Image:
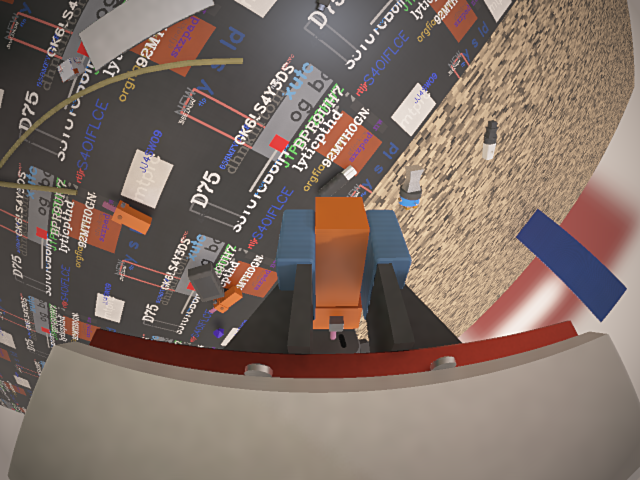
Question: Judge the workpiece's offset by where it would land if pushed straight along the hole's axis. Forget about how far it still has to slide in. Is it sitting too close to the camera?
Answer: Yes
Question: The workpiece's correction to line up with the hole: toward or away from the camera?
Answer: Away
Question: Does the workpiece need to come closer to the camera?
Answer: No.
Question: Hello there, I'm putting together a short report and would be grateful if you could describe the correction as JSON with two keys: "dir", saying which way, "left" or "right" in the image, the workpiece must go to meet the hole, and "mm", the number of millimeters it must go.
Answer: {"dir": "right", "mm": 4.8}
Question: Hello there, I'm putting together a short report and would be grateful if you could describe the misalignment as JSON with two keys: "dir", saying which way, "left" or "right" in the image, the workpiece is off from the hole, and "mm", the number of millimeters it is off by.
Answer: {"dir": "left", "mm": 4.8}
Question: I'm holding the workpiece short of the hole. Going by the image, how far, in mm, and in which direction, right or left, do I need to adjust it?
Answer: 4.8 mm, right
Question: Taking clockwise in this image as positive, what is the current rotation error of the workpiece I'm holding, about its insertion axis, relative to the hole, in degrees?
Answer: +11°
